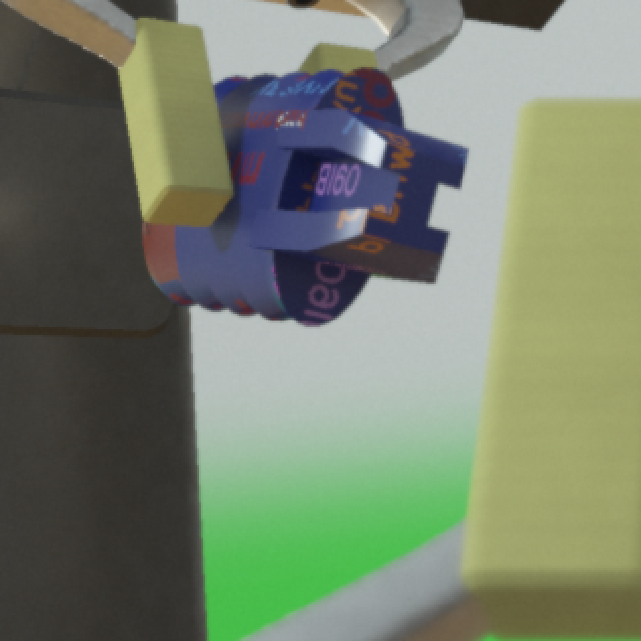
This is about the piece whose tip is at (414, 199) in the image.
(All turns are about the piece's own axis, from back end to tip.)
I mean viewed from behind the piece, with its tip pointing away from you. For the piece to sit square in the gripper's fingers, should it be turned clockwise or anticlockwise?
clockwise
